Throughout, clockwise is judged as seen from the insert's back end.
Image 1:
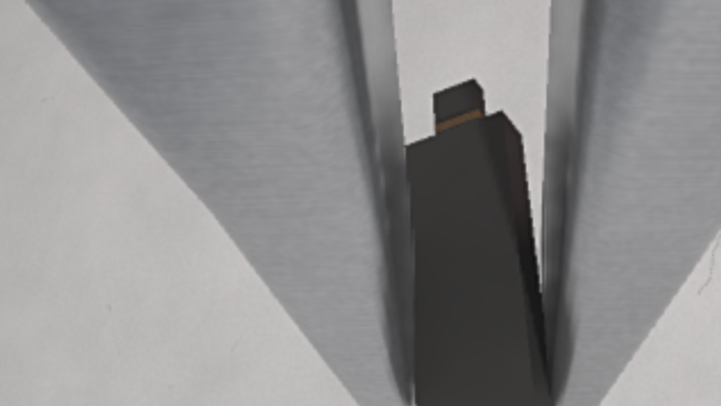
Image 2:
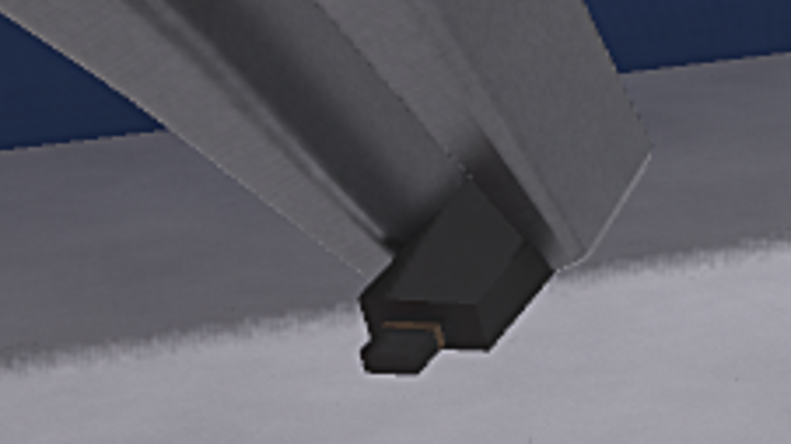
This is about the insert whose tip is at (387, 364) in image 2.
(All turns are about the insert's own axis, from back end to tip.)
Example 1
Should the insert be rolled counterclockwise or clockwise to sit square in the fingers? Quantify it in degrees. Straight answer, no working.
26° clockwise
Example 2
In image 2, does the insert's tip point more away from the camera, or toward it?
Toward
